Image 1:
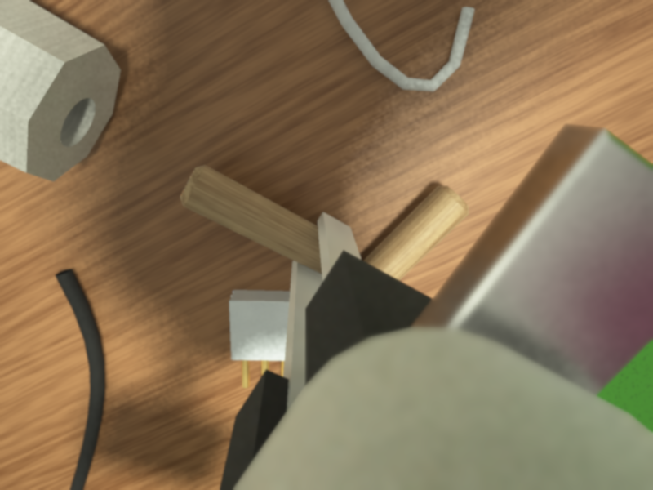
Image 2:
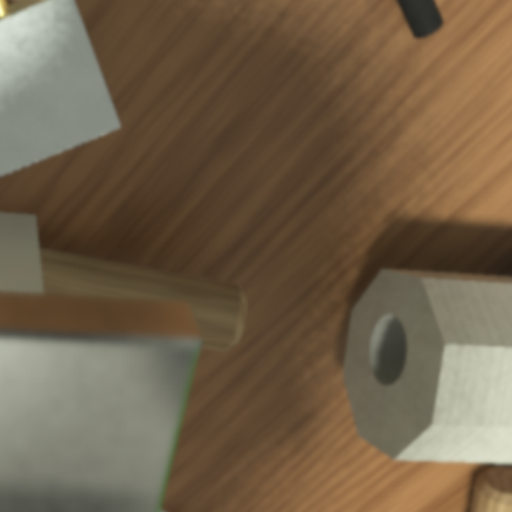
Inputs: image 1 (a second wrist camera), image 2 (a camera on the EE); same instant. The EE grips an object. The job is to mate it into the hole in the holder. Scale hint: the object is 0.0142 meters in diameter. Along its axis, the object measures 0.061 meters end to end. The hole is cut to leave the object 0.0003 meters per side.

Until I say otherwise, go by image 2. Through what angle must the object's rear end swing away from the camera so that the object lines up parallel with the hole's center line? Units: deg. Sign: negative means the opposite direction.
-7
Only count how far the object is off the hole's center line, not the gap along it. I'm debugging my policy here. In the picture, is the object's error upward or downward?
Upward
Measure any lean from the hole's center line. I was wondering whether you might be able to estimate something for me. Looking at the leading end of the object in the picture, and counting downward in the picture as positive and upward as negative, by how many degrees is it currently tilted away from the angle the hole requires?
+7°
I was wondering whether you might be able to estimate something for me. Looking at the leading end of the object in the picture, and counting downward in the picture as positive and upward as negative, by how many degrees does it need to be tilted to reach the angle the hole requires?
-7°
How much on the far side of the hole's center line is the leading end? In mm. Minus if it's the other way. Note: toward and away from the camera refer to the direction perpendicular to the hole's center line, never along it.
+3.7
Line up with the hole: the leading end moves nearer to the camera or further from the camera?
Nearer
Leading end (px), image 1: (187, 182)
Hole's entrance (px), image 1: (78, 122)
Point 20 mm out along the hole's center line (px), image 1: (149, 160)
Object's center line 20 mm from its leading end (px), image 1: (247, 212)
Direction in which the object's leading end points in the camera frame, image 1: [-0.82, -0.43, -0.39]
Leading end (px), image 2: (240, 319)
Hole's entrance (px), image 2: (387, 350)
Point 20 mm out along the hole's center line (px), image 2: (296, 345)
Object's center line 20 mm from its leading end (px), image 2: (144, 302)
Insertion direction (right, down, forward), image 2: [0.99, 0.05, 0.15]
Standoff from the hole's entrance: 30.9 mm
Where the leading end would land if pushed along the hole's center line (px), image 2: (379, 326)
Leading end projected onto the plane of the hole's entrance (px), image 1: (86, 128)
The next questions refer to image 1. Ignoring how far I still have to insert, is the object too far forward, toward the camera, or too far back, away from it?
It's too far back.
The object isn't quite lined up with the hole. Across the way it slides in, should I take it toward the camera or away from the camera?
toward
